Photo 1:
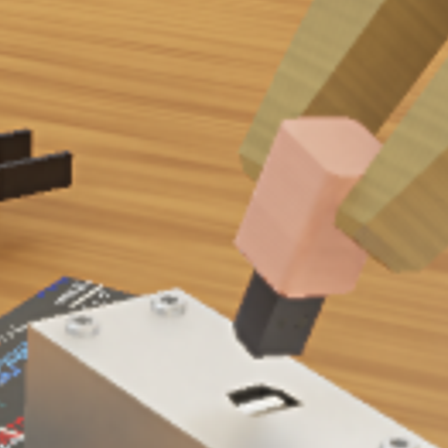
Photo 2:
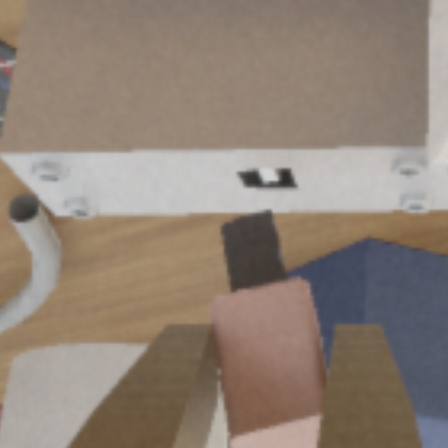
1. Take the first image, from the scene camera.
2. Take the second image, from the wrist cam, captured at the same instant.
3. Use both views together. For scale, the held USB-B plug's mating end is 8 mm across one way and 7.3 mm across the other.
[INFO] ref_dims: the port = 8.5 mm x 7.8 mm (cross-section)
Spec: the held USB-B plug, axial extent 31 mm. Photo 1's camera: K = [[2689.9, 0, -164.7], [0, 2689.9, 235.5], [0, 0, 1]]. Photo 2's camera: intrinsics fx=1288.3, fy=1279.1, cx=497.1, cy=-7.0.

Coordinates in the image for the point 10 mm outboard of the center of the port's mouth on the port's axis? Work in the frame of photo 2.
[262, 246]
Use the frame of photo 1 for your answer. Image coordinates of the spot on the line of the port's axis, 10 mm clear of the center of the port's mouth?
[266, 331]
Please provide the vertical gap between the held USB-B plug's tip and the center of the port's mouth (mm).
7.5 mm
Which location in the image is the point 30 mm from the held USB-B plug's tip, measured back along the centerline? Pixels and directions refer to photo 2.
[285, 433]
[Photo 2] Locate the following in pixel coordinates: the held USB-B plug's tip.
[249, 227]
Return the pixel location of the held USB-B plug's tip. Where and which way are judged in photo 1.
[262, 341]
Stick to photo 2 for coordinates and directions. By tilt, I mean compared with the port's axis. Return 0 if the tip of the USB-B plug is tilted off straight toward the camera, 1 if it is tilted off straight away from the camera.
1
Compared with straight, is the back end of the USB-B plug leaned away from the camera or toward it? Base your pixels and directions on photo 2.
Toward the camera
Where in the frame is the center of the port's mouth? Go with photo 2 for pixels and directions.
[267, 179]
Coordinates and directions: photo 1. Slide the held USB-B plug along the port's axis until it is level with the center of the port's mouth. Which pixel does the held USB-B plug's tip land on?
[258, 392]
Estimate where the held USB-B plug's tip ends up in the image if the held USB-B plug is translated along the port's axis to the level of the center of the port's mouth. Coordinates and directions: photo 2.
[253, 177]
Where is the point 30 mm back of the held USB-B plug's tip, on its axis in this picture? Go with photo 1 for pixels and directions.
[340, 152]
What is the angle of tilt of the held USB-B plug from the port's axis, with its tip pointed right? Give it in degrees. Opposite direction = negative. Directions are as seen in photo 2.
-13
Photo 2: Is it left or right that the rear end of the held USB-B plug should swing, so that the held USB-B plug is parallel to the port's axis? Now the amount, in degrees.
Left, 13°
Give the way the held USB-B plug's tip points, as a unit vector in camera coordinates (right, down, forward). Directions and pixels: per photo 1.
[-0.25, 0.82, 0.52]
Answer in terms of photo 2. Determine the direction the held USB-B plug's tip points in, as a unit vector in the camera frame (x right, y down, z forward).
[-0.26, -0.77, 0.58]
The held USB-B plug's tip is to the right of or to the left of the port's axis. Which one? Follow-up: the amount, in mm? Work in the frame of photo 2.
Left, 2.0 mm
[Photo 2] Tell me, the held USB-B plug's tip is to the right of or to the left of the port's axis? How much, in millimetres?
Left, 2.0 mm
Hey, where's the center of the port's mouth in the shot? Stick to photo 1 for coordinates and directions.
[261, 399]
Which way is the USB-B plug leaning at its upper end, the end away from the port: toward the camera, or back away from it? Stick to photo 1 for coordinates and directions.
Toward the camera
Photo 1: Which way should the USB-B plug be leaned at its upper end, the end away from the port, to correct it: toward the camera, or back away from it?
Back away from it
